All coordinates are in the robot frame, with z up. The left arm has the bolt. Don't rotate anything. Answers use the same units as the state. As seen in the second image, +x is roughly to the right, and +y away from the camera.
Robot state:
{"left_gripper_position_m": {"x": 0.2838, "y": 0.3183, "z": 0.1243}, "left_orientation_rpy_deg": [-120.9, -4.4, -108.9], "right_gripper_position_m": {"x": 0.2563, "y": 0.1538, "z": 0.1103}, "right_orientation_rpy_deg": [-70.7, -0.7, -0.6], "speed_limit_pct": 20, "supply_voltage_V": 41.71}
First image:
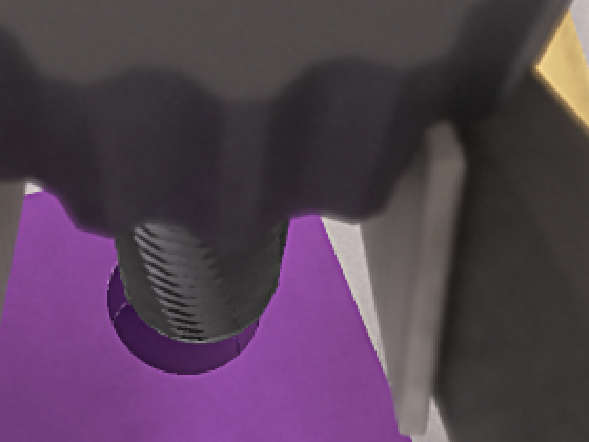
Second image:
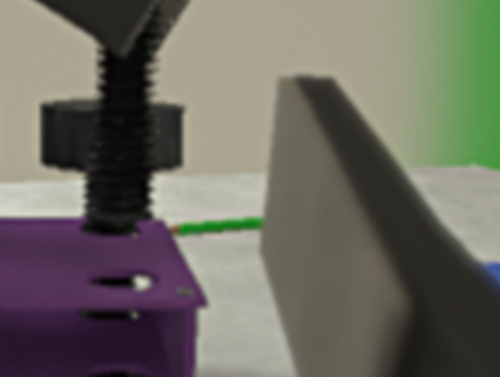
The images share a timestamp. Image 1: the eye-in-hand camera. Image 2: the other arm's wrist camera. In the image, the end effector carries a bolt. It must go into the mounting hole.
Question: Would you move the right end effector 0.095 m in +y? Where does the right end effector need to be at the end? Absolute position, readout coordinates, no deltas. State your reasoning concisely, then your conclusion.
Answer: Now at {"x": 0.2563, "y": 0.1538, "z": 0.1103}
Move by {"x": 0.0000, "y": 0.0950, "z": 0.0000}
x: 0.2563 + 0.0000 = 0.2563
y: 0.1538 + 0.0950 = 0.2488
z: 0.1103 + 0.0000 = 0.1103
=> {"x": 0.2563, "y": 0.2488, "z": 0.1103}
